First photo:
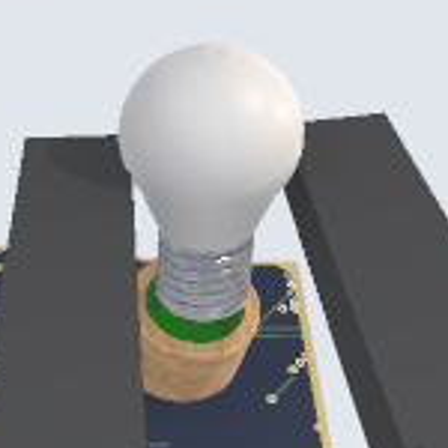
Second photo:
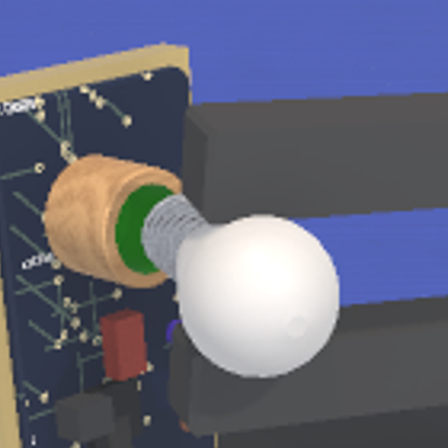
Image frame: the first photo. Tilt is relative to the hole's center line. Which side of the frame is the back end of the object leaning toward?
Left

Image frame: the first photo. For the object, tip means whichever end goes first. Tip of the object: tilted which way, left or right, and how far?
13° to the right

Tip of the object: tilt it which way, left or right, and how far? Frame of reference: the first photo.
13° to the left

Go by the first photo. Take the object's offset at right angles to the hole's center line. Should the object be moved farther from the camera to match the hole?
Yes

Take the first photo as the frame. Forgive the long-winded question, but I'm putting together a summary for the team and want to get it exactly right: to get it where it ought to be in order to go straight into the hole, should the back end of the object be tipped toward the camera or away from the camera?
Toward

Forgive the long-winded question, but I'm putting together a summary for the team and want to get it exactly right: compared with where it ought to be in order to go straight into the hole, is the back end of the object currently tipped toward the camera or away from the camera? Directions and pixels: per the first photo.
Away

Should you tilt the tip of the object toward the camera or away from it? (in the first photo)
away

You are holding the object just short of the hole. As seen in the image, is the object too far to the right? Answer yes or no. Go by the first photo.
Yes

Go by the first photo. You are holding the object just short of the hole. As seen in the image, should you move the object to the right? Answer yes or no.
No
